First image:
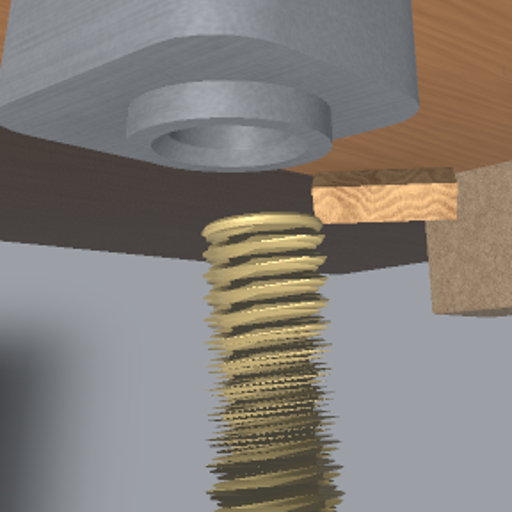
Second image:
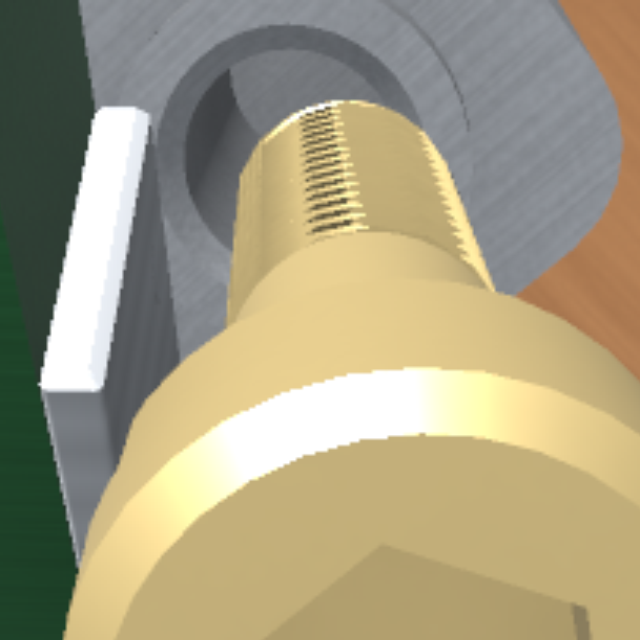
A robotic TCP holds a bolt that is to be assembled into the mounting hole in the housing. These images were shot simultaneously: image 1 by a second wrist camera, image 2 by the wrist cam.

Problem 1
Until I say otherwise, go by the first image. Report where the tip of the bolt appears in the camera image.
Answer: (263, 223)
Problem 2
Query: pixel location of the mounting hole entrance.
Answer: (229, 147)
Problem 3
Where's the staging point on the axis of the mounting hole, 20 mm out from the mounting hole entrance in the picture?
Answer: (225, 308)
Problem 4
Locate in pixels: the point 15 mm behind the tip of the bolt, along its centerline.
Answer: (269, 350)
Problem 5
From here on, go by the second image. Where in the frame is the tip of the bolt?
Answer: (347, 210)
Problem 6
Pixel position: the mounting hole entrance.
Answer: (291, 169)
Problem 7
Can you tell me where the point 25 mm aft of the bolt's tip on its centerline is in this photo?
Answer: (360, 306)
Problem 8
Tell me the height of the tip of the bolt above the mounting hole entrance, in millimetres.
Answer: 9.8
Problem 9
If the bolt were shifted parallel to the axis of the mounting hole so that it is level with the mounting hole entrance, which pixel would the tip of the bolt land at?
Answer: (350, 181)
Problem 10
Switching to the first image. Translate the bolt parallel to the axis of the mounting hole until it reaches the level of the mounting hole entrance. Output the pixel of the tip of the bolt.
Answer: (263, 148)
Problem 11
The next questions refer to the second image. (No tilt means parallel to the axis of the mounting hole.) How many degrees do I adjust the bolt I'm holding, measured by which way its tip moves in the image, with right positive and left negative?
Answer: 3.2°
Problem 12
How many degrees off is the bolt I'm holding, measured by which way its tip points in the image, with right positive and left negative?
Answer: -3.2°
